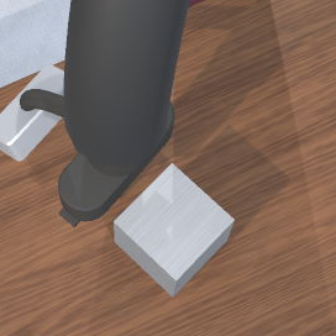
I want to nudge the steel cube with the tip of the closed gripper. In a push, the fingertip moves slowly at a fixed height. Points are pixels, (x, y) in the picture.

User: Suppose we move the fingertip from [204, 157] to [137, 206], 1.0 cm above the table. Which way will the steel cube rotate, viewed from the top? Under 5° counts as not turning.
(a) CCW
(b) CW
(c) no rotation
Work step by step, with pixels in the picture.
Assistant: In the picture, it goes mostly left.
The center of mass is at [172, 231]. Projected to the push's height, it's at [171, 237].
The push's line passes above the center of mass.
Pushing left, above the center of mass, turns it counterclockwise.
Answer: a
